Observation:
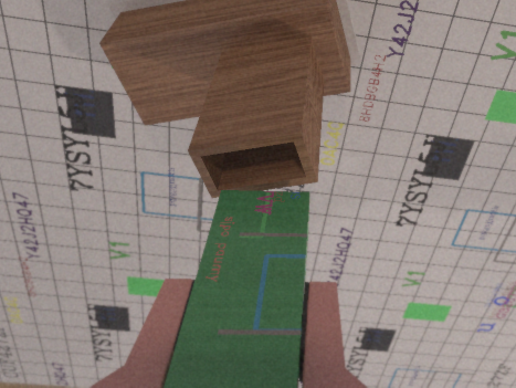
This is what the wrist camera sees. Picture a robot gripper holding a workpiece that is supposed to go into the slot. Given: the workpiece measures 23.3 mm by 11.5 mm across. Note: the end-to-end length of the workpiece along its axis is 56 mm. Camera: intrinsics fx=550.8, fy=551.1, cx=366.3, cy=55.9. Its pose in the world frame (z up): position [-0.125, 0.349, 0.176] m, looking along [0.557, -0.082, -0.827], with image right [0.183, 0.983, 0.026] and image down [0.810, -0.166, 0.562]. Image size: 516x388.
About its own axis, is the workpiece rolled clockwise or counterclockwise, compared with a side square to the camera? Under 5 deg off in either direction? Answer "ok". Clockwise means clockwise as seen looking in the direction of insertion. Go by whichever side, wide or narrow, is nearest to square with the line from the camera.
counterclockwise

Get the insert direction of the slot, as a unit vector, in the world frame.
[0.00, 0.00, -1.00]

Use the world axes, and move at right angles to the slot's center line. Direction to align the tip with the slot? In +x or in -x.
-x

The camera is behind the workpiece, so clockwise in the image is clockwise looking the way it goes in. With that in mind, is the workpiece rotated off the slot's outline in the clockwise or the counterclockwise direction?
It's rotated off in the clockwise direction.

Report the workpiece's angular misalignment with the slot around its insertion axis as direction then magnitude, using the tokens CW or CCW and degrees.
CW 14.8

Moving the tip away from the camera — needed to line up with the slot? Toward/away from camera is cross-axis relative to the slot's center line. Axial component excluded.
no

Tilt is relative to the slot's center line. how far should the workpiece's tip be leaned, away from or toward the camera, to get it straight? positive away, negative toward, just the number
-8.7°

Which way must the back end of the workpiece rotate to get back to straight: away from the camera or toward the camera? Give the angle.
Away from the camera, 8.7°

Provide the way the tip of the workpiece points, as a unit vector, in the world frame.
[0.14, -0.05, -0.99]
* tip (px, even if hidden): [266, 205]
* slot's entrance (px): [254, 167]
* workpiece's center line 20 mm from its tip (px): [256, 262]
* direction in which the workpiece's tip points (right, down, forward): [-0.05, -0.43, 0.90]
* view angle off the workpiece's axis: 41.1 deg
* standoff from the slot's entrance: 0.004 m
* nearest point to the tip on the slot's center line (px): [252, 178]
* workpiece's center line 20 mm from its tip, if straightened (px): [256, 270]
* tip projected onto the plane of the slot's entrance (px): [268, 194]
